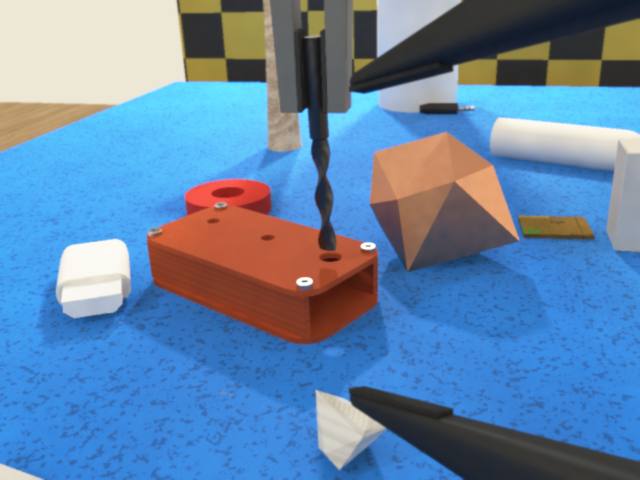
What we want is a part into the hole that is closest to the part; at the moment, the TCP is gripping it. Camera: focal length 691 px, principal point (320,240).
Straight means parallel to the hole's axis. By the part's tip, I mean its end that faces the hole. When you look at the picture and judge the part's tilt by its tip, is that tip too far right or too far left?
The tip is too far right.

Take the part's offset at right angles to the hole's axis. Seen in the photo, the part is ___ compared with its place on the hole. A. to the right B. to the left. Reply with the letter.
B

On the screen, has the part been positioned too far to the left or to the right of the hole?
It has been positioned too far to the left.

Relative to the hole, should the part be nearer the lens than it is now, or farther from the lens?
Farther

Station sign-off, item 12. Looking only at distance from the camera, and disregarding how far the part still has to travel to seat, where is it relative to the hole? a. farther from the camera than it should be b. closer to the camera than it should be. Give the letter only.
b
